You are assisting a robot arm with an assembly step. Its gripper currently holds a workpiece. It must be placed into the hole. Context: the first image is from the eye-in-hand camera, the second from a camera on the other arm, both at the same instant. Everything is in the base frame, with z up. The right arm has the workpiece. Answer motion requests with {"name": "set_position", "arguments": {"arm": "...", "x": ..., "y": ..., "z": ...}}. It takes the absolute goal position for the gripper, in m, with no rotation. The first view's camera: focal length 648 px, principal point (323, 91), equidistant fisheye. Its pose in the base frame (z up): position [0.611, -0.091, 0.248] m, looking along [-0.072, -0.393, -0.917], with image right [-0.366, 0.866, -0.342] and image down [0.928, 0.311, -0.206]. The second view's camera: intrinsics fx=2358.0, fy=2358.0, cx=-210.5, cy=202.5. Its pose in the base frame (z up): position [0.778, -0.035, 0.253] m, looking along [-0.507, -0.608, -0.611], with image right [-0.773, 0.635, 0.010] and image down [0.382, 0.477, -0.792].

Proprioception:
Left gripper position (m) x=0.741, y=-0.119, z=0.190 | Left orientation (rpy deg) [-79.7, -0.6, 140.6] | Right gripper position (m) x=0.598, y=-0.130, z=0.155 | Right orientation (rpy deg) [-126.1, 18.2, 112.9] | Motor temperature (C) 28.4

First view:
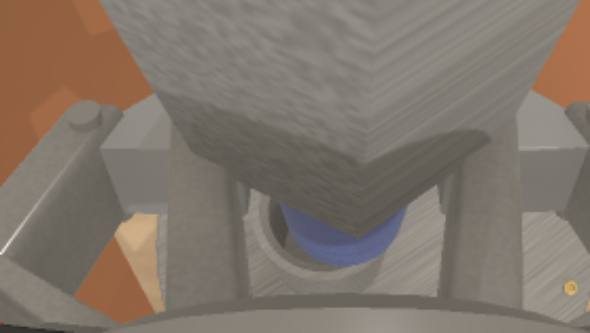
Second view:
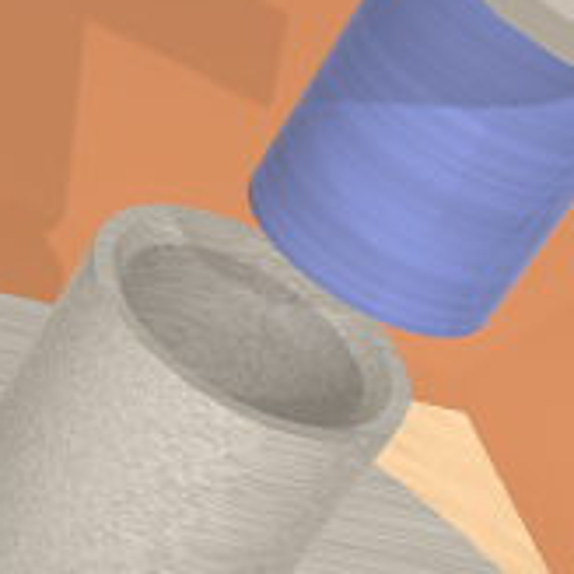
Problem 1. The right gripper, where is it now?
x=0.598, y=-0.130, z=0.155

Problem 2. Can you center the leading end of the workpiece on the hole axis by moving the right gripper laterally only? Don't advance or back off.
{"name": "set_position", "arguments": {"arm": "right", "x": 0.596, "y": -0.136, "z": 0.156}}

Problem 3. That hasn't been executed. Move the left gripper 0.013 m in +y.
{"name": "set_position", "arguments": {"arm": "left", "x": 0.741, "y": -0.106, "z": 0.190}}
